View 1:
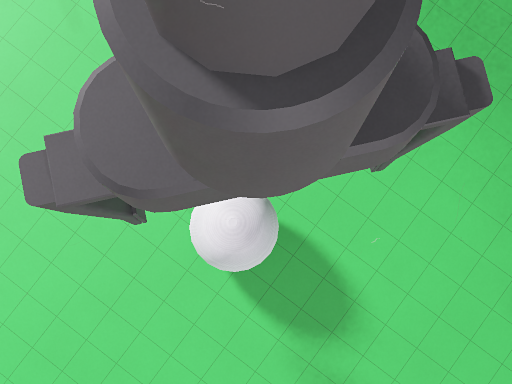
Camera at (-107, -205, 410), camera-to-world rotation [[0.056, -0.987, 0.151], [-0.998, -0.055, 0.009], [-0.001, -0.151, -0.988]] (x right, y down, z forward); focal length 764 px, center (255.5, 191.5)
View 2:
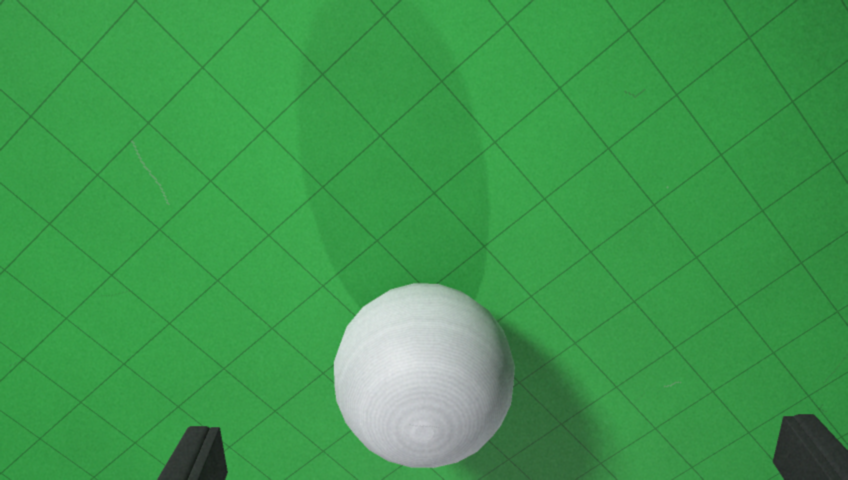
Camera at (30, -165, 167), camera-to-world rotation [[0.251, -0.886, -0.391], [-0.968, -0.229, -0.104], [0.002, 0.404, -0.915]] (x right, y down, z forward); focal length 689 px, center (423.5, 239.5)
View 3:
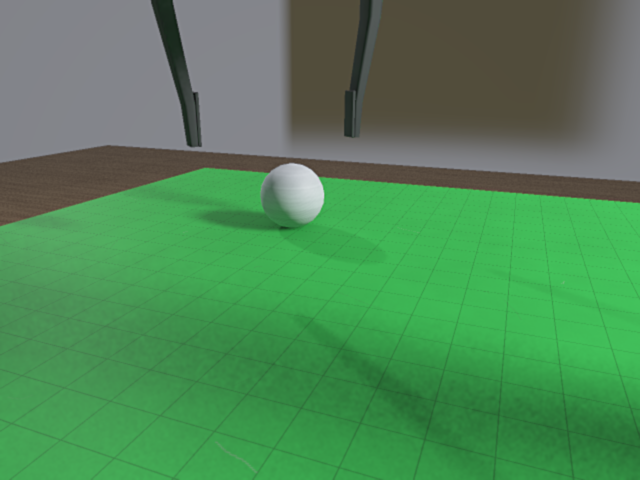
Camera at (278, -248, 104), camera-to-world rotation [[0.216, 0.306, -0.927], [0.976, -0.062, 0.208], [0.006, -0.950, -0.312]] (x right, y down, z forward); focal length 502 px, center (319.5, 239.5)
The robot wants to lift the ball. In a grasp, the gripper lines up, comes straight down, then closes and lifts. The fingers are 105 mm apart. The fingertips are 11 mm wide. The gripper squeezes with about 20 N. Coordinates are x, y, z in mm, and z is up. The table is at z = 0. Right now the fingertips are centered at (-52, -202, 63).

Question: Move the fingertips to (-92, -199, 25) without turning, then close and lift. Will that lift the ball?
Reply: No.

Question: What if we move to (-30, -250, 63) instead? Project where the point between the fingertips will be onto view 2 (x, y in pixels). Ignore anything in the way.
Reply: (784, 406)

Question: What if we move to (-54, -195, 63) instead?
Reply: (463, 447)

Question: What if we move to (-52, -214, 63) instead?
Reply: (561, 456)

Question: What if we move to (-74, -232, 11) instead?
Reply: (562, 401)

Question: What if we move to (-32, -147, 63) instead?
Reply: (229, 292)

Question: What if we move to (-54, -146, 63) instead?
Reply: (206, 393)
